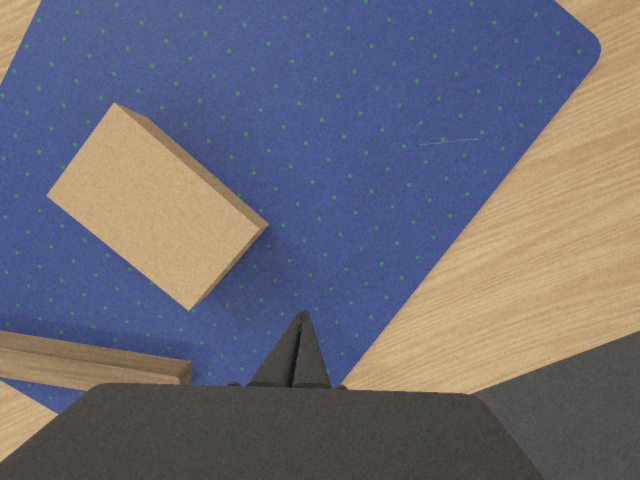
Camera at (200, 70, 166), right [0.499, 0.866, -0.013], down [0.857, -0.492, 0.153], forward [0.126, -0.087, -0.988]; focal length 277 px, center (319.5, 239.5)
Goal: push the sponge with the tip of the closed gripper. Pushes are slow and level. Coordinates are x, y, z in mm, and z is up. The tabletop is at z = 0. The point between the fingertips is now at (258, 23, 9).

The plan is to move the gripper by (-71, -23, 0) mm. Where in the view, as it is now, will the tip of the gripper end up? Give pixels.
(207, 239)

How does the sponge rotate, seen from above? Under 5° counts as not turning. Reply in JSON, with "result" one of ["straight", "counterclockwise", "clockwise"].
{"result": "straight"}
